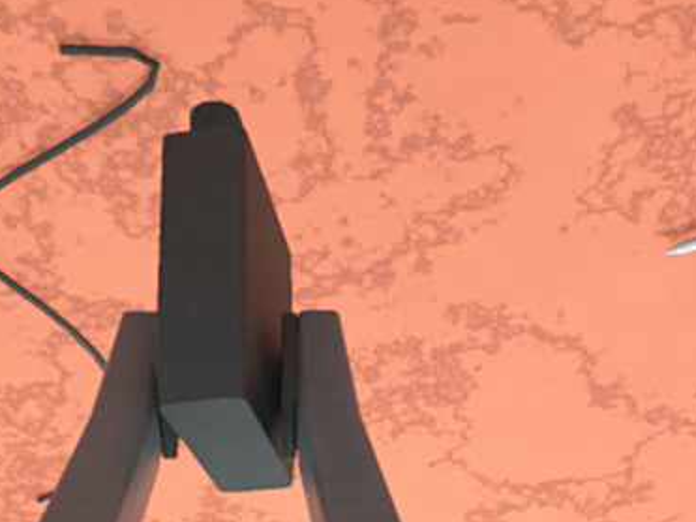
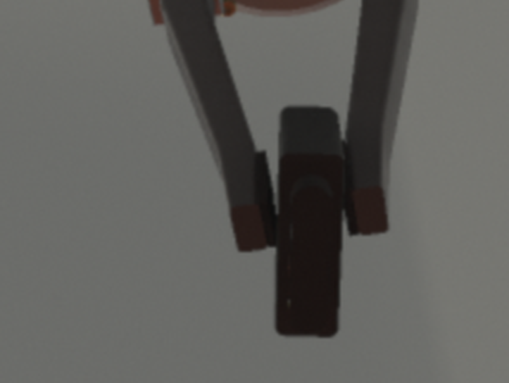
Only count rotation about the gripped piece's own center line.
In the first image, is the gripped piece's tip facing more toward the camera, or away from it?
Away
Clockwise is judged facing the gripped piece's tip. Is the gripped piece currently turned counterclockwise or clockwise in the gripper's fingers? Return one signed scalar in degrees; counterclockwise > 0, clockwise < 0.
-10.7
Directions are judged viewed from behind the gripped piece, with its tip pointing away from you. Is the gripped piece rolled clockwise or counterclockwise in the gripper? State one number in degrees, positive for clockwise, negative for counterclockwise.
-10.7
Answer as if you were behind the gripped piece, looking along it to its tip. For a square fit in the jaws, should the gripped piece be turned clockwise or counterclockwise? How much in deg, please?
Clockwise, 10.7 degrees
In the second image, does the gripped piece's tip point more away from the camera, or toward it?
Toward
